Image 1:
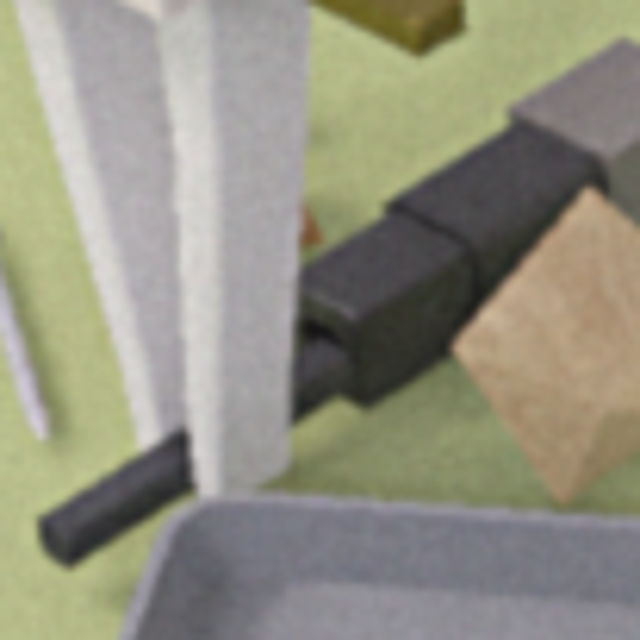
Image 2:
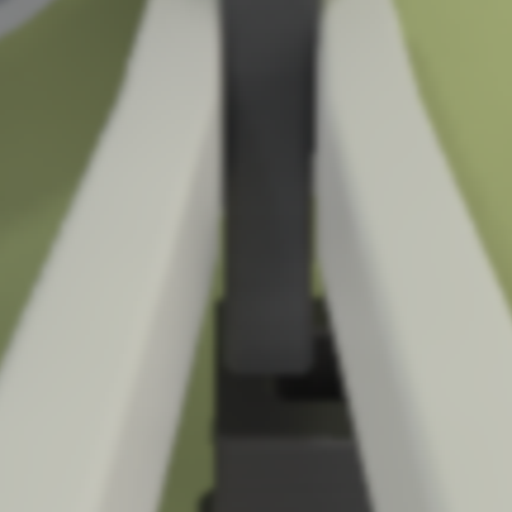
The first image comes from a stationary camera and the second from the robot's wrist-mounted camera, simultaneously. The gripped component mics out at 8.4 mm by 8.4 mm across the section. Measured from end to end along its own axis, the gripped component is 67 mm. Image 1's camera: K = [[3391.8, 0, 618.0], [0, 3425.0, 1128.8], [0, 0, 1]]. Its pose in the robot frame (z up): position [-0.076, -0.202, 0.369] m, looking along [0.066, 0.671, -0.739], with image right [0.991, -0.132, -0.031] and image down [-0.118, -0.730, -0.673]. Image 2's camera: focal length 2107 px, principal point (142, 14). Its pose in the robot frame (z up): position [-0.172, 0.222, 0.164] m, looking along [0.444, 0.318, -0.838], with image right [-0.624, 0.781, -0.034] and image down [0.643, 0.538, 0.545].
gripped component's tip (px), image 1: (335, 365)
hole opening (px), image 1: (323, 346)
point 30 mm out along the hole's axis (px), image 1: (201, 423)
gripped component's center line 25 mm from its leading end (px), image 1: (234, 429)
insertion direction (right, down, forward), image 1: [0.67, -0.56, 0.48]
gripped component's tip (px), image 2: (267, 343)
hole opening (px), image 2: (320, 364)
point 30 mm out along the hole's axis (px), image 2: (327, 105)
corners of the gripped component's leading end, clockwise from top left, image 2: (224, 313), (311, 315), (312, 375), (222, 373)
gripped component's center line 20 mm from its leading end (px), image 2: (268, 175)
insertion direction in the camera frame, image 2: [0.03, 0.84, 0.54]
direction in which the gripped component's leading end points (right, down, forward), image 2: [0.03, 0.83, 0.55]
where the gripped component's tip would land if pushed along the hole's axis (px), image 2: (267, 359)
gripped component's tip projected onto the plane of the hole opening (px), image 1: (343, 360)
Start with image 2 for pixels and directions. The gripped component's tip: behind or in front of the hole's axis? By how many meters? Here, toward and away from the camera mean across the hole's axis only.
0.000 m
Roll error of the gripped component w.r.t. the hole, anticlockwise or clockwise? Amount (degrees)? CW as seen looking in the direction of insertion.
1 degree clockwise
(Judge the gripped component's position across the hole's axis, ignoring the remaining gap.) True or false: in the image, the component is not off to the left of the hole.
False
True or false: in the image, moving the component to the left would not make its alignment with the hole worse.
False
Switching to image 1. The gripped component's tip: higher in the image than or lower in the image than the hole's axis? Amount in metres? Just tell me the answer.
0.004 m lower
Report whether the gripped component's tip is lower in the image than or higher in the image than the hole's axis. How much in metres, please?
0.004 m lower
